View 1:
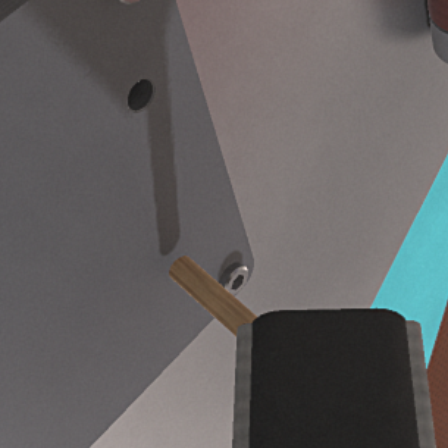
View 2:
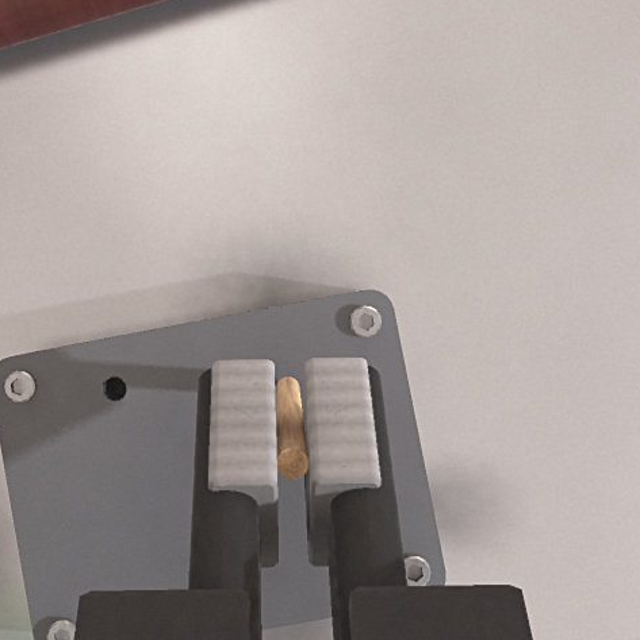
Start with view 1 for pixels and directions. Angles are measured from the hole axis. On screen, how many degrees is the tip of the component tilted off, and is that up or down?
5°, up

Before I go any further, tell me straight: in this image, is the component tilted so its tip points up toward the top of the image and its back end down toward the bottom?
Yes

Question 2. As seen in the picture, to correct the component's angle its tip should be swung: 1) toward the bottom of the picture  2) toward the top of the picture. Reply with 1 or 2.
1

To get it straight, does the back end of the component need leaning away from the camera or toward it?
Away from the camera

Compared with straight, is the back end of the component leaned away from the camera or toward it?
Toward the camera

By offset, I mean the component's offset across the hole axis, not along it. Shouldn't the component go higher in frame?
Yes

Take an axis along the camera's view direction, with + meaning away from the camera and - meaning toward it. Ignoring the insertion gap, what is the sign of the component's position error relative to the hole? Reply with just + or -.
+

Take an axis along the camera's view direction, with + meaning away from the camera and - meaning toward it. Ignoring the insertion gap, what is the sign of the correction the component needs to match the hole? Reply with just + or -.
-

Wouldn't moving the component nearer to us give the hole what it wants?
Yes
